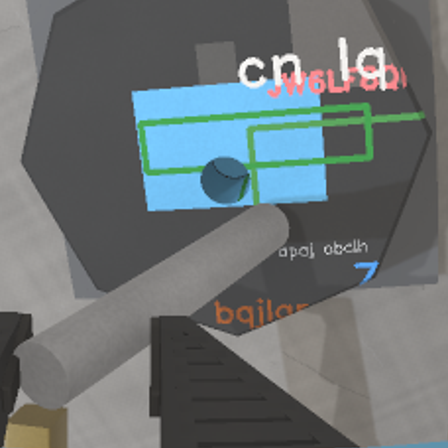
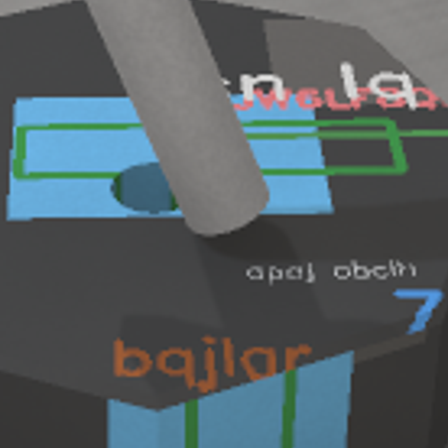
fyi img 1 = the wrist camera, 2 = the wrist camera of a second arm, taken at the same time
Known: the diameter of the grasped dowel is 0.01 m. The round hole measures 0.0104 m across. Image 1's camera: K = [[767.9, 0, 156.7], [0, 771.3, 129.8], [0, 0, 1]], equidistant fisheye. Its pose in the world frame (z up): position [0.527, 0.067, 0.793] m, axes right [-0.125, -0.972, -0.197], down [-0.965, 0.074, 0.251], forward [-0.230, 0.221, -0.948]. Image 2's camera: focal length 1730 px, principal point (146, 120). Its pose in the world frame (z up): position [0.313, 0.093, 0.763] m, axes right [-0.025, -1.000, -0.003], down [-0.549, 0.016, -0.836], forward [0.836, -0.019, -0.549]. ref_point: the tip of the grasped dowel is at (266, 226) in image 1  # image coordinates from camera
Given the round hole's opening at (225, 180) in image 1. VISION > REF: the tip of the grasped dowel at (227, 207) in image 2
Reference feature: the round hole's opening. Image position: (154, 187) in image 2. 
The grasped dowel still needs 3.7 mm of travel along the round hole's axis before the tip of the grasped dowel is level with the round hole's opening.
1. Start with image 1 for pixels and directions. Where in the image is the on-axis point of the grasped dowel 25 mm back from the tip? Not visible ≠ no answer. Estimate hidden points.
(206, 267)

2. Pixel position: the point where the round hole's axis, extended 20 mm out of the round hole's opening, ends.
(212, 215)

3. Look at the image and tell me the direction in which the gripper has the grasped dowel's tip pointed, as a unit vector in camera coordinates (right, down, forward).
[0.54, -0.19, 0.82]

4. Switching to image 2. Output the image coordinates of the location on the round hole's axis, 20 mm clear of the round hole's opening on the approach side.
(154, 42)

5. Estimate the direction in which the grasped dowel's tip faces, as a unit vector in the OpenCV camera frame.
[0.37, 0.81, 0.45]

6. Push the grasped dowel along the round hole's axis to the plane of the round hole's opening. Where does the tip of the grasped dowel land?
(227, 233)

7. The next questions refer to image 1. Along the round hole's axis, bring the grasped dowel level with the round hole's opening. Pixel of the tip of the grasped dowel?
(267, 220)

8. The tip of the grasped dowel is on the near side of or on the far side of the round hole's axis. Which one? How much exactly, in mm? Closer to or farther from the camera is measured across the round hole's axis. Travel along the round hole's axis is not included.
6.1 mm to the far side

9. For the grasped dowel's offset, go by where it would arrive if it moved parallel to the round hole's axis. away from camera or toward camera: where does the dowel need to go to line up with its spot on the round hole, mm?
toward camera, 6.1 mm

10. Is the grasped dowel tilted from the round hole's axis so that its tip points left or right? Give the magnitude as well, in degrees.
22° right

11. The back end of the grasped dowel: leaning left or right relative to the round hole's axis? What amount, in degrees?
22° left

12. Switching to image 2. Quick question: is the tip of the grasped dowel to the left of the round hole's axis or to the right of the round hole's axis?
Right
